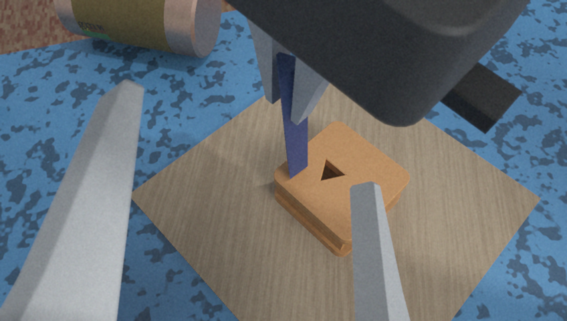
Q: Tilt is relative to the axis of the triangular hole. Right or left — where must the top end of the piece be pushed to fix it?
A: It must be pushed to the right.
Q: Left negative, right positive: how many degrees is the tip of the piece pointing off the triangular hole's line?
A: 2°
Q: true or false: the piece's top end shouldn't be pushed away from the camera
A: false
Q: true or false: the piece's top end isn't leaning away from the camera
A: true
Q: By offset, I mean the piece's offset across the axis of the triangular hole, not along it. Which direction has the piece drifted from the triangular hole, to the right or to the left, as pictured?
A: It has drifted to the left.
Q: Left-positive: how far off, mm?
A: 19.4 mm
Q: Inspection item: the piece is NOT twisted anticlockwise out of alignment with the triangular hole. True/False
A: False
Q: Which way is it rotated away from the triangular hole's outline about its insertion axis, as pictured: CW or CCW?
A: CCW
